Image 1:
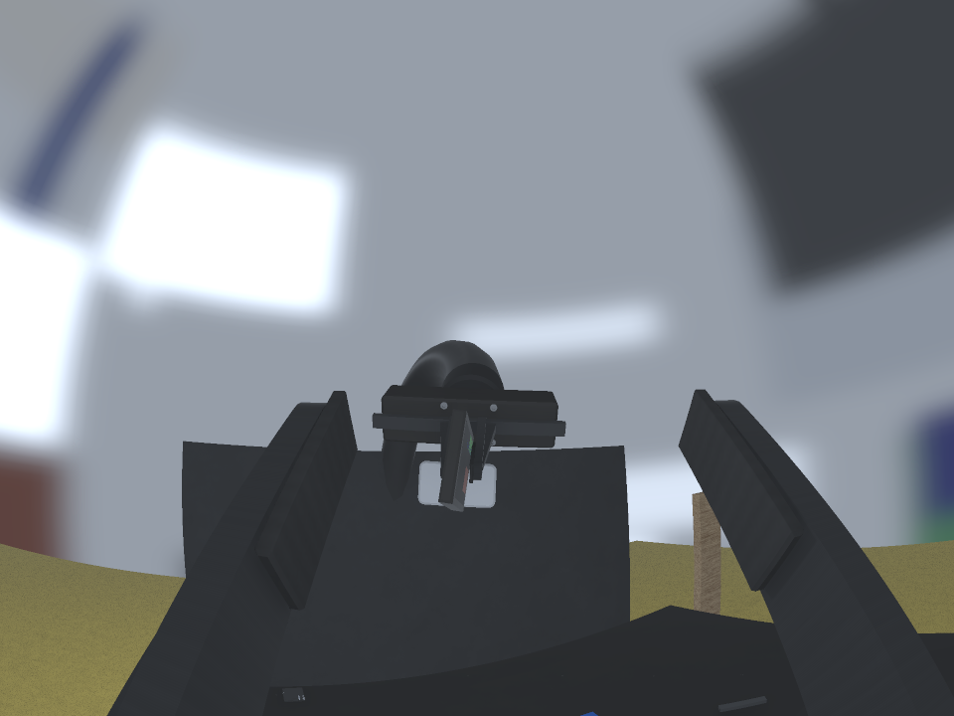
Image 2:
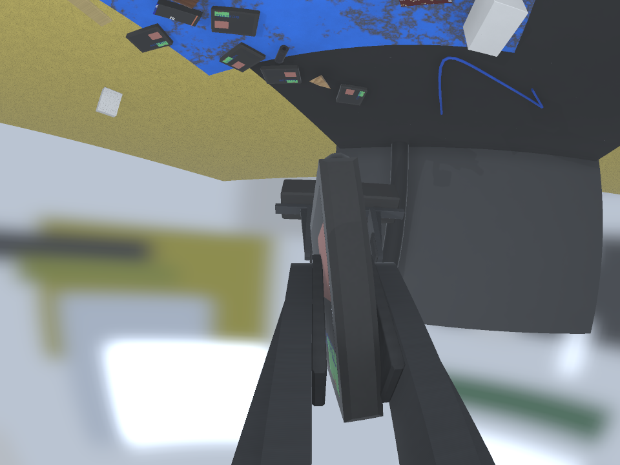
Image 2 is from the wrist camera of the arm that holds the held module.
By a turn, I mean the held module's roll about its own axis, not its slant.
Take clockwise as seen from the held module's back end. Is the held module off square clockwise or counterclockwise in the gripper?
Counterclockwise

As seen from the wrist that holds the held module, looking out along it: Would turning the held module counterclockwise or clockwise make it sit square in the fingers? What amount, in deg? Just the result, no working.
Clockwise, 5.3 deg
